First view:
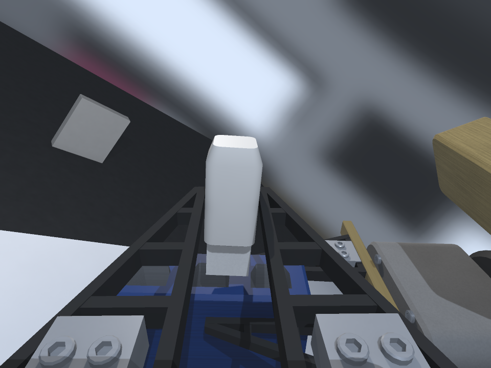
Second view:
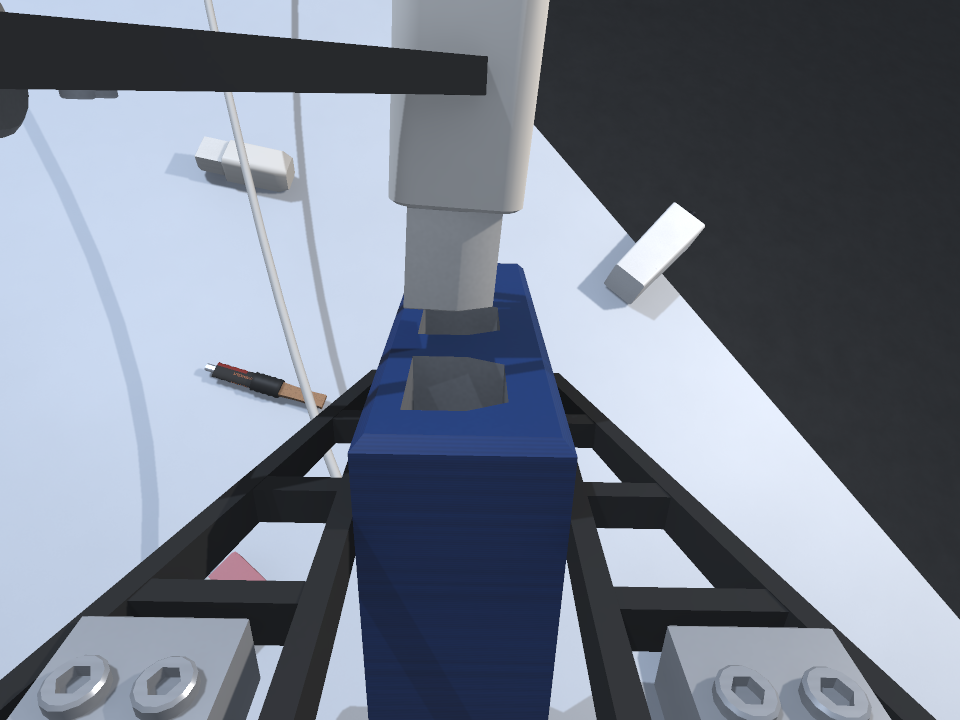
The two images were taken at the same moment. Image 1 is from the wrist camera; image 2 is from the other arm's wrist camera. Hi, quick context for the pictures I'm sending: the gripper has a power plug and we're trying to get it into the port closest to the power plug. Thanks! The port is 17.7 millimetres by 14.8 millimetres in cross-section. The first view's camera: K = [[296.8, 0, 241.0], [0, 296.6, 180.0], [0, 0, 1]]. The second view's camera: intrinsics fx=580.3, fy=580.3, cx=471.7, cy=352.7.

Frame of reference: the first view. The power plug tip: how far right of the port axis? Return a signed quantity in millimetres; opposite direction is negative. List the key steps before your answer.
Leading end at [227, 264], port at [210, 274]
Gap along the axis ≈ 7.8 mm
Pushed straight in, it lands at [227, 278]
Its miss has a component of 17.6 px right
Scale that way ≈ 2.24 px/mm
Offset = 17.6 / 2.24 = 7.9 mm
Final answer: 7.9
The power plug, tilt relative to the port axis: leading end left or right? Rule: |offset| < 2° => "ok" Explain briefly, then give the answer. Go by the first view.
Leading end at [227, 264]
50 mm back along its center line: [234, 154]
If it were straight, that would be at [224, 157]
The difference has a component of 10.5 px right
At about 2.75 px/mm, that's 10.5 / 2.75 = 3.8 mm
Its tail end leans asin(3.8 / 50) = 4° that way, so its leading end points left
Final answer: left
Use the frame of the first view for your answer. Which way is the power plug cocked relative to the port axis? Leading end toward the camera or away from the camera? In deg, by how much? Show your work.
If it were straight, the power plug would be seen about 48° from end-on
It's seen about 51° from end-on
Its tail end leans 51 - 48 = 3° away from the camera, so its leading end points toward the camera
Final answer: toward, 3°
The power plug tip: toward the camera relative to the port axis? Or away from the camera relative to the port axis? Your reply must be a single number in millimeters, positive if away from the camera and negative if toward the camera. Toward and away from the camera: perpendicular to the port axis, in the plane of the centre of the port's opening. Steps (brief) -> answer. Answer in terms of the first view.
The first view: leading end at [227, 264], port at [210, 274]
The second view: leading end at [448, 291], port at [460, 317]
Let g be the gap along the axis, d the offset away from the first view's camera, and s the offset to the right in the first view
s ≈ 7.9 mm
In the first view it looks 3.3 mm out along the axis: 0.72 g + 0.69 d - 0.03 s = 3.3
In the second view it looks -2.1 mm across the axis (right is positive): 0.99 d + 0.11 s = -2.1
Solving: g = 7.8 mm, d = -3.0 mm
Final answer: -3.0
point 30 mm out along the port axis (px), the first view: [206, 218]
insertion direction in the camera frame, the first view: [0.00, 0.89, 0.45]
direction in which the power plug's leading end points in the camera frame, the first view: [-0.07, 0.92, 0.39]
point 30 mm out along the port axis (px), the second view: [462, 152]
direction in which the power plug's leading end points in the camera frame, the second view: [-0.09, 0.88, 0.47]
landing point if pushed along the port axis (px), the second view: [448, 333]
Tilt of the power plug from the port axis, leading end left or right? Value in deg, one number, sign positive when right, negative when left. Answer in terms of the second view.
-4
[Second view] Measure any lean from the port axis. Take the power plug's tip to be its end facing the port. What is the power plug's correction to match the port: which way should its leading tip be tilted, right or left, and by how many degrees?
Right, 4 degrees
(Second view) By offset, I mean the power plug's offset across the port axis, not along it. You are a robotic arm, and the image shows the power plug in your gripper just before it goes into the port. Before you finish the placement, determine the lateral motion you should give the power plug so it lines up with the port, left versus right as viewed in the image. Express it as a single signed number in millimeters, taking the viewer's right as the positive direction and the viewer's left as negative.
+2.2 mm
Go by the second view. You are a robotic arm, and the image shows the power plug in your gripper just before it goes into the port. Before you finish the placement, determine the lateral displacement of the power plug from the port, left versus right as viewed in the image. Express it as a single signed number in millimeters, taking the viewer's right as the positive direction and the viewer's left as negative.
-2.2 mm
